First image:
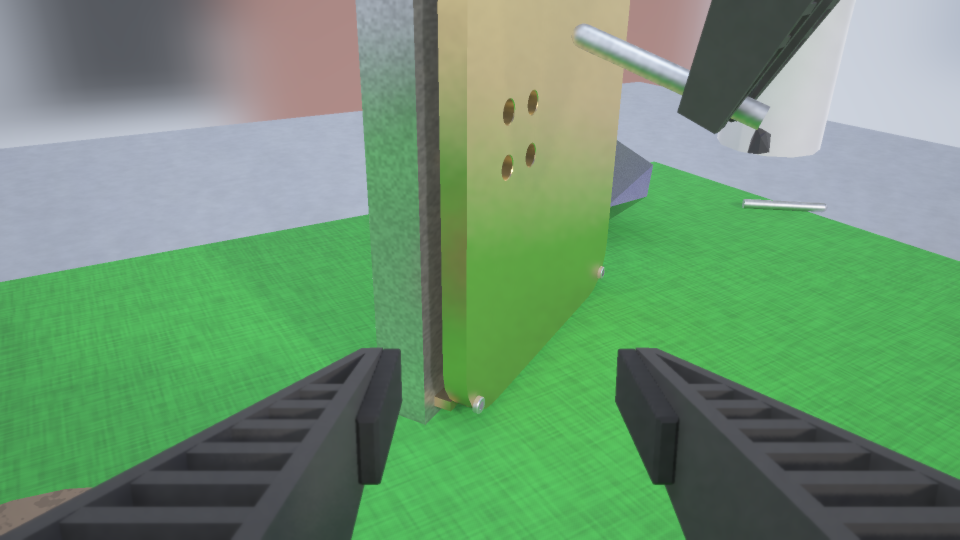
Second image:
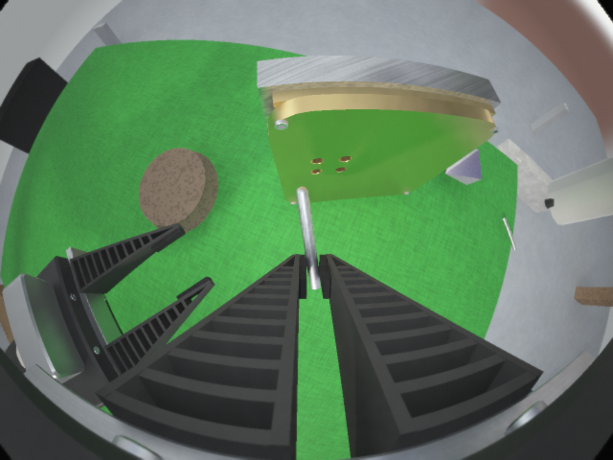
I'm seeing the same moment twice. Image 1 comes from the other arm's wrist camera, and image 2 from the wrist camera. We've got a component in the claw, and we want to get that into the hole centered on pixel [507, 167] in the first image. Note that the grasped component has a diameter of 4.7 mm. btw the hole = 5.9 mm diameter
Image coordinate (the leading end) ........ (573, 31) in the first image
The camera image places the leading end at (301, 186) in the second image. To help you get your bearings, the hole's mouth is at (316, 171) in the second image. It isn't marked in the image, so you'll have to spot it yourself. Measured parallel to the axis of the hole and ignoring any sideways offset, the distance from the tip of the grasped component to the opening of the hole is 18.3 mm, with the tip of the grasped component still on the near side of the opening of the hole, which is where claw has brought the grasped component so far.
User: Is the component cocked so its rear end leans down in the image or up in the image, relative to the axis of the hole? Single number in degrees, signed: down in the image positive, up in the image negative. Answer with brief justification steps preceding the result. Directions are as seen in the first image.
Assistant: Leading end at (573, 31)
30 mm back along its center line: (714, 95)
If it were straight, that would be at (731, 40)
The difference has a component of 54.9 px down in the image
At about 5.79 px/mm, that's 54.9 / 5.79 = 9.5 mm
Its rear end leans asin(9.5 / 30) = 18° that way, so its leading end points up in the image
Answer: +18

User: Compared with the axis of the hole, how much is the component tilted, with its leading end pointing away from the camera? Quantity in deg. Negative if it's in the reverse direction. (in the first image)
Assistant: -7

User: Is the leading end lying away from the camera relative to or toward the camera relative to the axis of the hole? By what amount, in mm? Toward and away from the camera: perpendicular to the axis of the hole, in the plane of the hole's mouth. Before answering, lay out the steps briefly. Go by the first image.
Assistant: The first image: leading end at (573, 31), hole at (507, 167)
The second image: leading end at (301, 186), hole at (316, 171)
Let g be the gap along the axis, d the offset away from the first image's camera, and s the offset downward in the first image
s ≈ -30.0 mm
In the first image it looks 8.4 mm out along the axis: 0.91 g + 0.42 d + 0.04 s = 8.4
In the second image it looks -6.1 mm across the axis (right is positive): 0.95 d - 0.31 s = -6.1
Solving: g = 18.0 mm, d = -16.2 mm
Answer: 16.2 mm toward
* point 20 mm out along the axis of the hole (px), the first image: (586, 180)
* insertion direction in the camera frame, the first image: [-0.88, -0.21, 0.43]
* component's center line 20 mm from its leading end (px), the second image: (308, 239)
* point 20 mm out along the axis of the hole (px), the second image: (321, 208)
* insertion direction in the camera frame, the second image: [-0.11, -0.98, 0.14]
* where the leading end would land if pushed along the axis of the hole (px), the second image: (296, 143)
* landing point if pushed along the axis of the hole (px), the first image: (491, 26)

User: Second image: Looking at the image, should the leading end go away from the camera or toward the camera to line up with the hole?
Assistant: away

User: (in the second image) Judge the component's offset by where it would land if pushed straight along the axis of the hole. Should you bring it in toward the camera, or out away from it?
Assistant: Out away from it
